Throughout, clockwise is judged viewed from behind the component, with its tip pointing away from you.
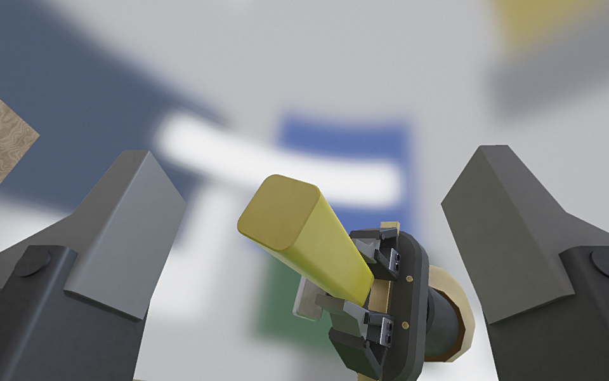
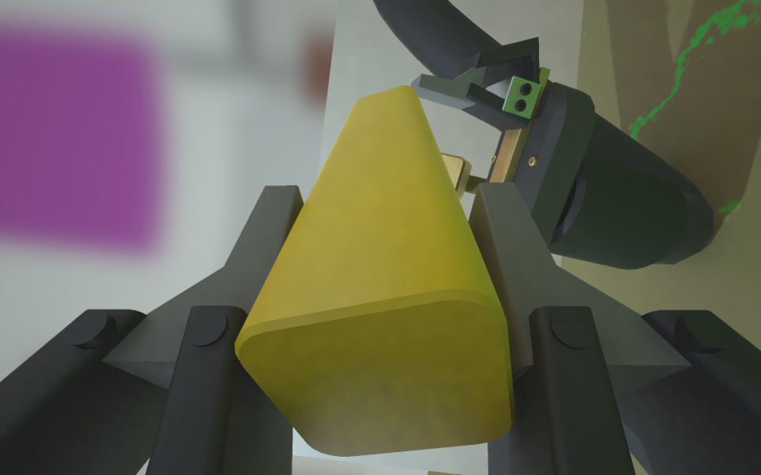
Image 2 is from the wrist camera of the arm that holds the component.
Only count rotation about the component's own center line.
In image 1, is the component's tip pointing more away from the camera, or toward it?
toward
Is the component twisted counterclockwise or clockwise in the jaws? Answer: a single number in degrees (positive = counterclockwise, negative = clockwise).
14
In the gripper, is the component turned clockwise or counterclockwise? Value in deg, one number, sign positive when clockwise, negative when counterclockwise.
-14
